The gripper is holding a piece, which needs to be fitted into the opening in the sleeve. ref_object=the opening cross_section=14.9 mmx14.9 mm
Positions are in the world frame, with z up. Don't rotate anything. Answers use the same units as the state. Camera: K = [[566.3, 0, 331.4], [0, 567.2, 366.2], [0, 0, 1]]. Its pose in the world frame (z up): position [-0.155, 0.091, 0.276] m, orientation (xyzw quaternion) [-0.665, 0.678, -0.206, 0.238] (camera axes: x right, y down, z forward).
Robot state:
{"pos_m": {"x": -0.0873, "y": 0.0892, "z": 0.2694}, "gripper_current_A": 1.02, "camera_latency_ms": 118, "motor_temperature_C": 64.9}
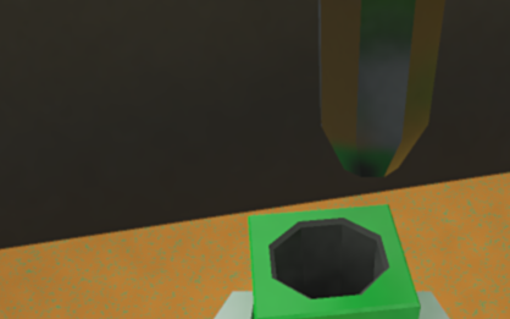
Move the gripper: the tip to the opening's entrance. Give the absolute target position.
{"x": -0.0943, "y": 0.0953, "z": 0.2597}
